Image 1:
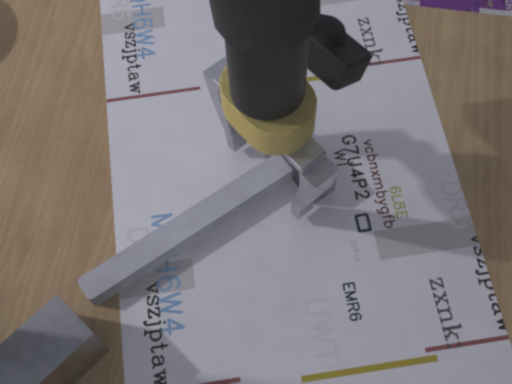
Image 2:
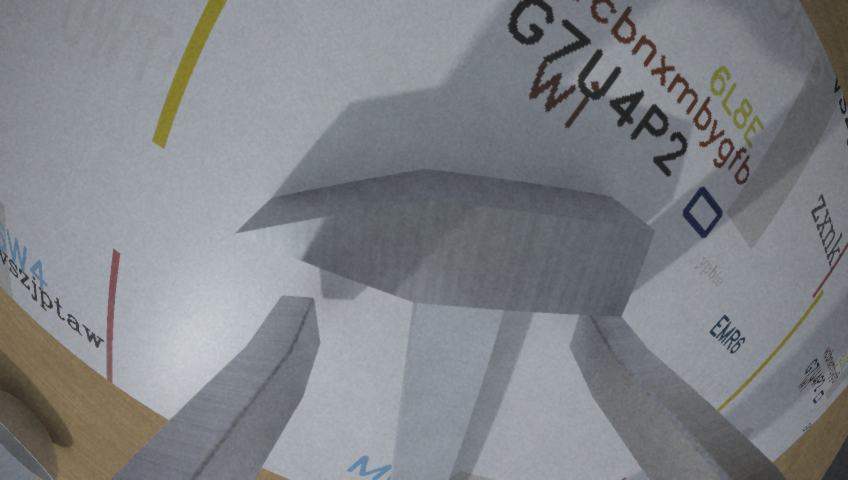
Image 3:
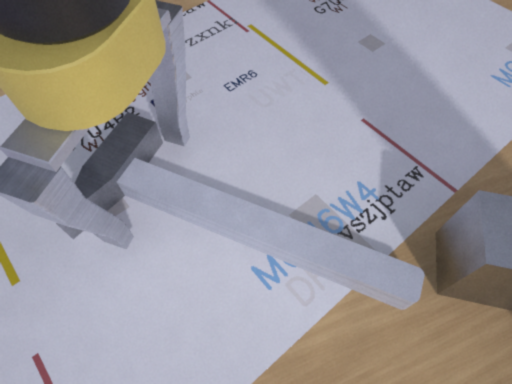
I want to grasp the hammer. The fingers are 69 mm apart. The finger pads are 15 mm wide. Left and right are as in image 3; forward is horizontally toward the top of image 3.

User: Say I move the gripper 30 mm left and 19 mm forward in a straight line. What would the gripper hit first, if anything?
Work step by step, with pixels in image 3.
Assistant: Path of the gripper's tip: [150, 184] to [109, 159]
Height above the table: 9 mm to 9 mm
After 6 mm, a finger hits the hammer at [159, 134].
Answer: The hammer
